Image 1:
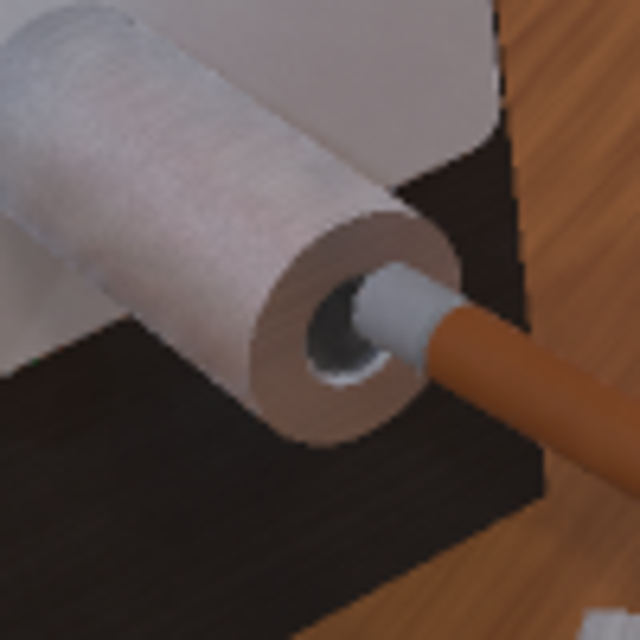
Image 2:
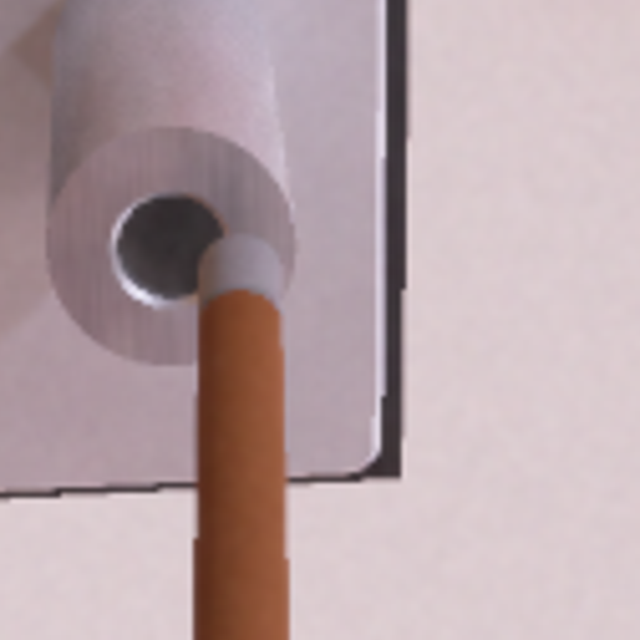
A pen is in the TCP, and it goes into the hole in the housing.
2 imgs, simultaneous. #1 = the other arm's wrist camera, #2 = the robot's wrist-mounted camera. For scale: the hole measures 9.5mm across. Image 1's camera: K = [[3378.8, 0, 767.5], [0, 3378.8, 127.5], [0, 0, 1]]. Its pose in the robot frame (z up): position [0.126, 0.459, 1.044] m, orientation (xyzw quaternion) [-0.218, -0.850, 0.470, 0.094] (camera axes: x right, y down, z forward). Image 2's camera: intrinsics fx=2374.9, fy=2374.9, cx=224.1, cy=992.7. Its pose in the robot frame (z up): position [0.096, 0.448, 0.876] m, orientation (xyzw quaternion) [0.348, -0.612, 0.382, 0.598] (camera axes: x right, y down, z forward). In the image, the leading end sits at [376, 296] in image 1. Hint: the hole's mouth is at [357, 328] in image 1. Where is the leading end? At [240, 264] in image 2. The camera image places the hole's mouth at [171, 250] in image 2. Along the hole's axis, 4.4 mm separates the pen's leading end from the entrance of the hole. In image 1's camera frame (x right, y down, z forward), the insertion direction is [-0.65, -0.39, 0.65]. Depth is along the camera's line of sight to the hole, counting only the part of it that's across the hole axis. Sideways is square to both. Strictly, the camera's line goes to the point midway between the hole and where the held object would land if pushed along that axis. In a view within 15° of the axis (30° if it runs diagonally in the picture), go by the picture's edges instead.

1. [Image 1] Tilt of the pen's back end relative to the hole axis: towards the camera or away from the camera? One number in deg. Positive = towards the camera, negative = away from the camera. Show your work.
If it were straight, the pen would be seen about 45° from end-on
It's seen about 52° from end-on
Its back end leans 52 - 45 = 7° away from the camera, so its leading end points towards the camera
So: -7

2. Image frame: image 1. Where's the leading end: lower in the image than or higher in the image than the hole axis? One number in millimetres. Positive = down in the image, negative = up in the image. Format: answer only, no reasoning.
-3.1

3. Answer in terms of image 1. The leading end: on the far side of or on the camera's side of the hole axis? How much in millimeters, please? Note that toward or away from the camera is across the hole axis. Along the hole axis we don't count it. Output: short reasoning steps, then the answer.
Image 1: leading end at [376, 296], hole at [357, 328]
Image 2: leading end at [240, 264], hole at [171, 250]
Let g be the gap along the axis, d the offset away from image 1's camera, and s the offset downward in image 1
s ≈ -3.1 mm
In image 1 it looks -0.3 mm out along the axis: 0.71 g + 0.7 d + 0.01 s = -0.3
In image 2 it looks 5.8 mm across the axis (right is positive): -0.81 d - 0.58 s = 5.8
Solving: g = 4.5 mm, d = -4.9 mm
So: 4.9 mm to the camera's side

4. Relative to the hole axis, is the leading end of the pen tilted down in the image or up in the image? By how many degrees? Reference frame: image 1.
5° down
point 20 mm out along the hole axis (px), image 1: [499, 434]
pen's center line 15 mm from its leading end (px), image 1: [504, 371]
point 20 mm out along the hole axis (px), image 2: [177, 354]
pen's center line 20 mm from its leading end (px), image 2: [240, 402]
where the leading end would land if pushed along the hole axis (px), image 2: [237, 243]
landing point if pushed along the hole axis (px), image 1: [346, 274]

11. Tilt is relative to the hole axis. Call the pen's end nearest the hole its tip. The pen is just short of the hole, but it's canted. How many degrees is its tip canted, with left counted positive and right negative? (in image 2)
-3°

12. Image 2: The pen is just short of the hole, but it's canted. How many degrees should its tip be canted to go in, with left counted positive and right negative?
+3°
